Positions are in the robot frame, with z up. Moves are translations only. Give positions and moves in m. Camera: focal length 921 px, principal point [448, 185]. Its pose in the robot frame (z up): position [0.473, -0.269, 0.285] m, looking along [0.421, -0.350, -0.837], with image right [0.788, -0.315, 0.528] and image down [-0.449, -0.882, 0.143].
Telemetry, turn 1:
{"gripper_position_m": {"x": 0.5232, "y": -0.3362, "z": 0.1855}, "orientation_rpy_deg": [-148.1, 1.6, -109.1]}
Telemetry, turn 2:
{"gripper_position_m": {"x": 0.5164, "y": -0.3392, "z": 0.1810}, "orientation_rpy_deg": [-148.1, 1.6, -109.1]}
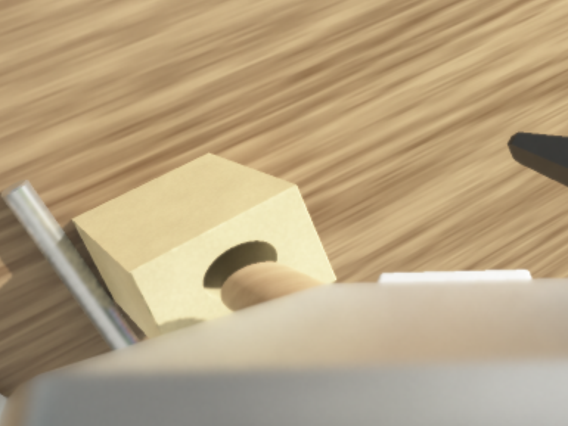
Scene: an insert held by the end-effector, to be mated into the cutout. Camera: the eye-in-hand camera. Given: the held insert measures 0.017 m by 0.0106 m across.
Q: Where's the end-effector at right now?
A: {"x": 0.5164, "y": -0.3392, "z": 0.1810}
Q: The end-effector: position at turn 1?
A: {"x": 0.5232, "y": -0.3362, "z": 0.1855}
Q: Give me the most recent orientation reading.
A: [-148.1, 1.6, -109.1]
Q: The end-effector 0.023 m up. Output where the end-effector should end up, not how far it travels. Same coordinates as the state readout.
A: {"x": 0.5164, "y": -0.3392, "z": 0.2040}
